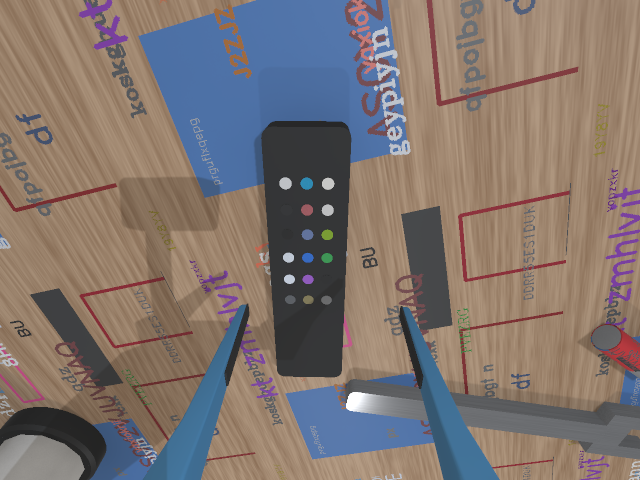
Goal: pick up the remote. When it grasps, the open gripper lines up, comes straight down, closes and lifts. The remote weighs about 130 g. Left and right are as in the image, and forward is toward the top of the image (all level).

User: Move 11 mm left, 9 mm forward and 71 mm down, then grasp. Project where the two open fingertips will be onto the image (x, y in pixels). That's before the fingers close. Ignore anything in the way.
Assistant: (252, 225) and (362, 226)

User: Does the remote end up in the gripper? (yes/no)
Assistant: yes

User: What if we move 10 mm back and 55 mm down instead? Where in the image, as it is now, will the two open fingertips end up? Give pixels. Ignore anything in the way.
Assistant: (268, 266) and (381, 267)

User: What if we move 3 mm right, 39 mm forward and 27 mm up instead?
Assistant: (231, 264) and (434, 267)

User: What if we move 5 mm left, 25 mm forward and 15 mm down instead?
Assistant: (240, 245) and (388, 247)

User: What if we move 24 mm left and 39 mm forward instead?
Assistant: (182, 230) and (350, 232)

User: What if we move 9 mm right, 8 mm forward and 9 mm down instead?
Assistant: (271, 284) and (418, 286)

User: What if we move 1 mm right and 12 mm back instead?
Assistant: (253, 329) and (399, 331)
